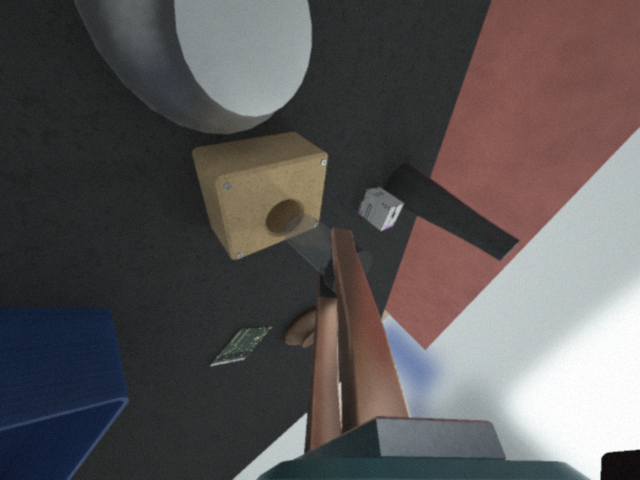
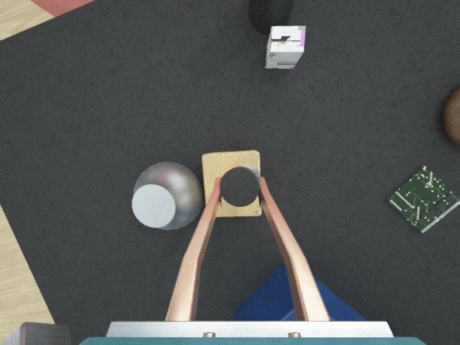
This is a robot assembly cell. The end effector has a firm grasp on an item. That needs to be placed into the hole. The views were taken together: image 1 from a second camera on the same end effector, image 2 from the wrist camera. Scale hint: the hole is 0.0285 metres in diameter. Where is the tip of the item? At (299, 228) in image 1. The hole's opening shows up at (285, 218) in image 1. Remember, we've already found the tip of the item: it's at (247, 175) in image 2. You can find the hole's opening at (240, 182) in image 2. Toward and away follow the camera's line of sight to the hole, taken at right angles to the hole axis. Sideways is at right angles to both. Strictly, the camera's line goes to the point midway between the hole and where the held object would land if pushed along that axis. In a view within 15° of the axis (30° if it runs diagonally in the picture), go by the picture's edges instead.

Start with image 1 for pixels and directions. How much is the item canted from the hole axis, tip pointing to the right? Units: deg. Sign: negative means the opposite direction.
-5
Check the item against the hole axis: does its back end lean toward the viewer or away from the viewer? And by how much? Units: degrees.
7° toward
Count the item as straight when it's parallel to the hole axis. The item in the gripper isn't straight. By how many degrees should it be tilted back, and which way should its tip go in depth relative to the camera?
7°, tip toward the camera
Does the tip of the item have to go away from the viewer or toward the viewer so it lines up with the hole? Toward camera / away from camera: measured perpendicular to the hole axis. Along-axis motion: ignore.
toward
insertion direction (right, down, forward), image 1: [-0.60, -0.60, 0.53]
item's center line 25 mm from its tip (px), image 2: (244, 179)
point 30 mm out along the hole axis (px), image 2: (239, 188)
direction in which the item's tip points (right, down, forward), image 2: [0.22, -0.15, 0.96]
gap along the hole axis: 5.8 mm
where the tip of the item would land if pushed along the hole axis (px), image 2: (247, 174)
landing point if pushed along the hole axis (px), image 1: (294, 224)
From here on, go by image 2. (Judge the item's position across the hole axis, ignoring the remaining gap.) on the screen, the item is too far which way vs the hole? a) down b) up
b
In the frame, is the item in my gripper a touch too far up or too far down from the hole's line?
up
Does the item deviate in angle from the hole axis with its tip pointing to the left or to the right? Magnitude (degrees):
8° right
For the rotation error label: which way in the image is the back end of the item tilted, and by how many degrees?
Left, 8°
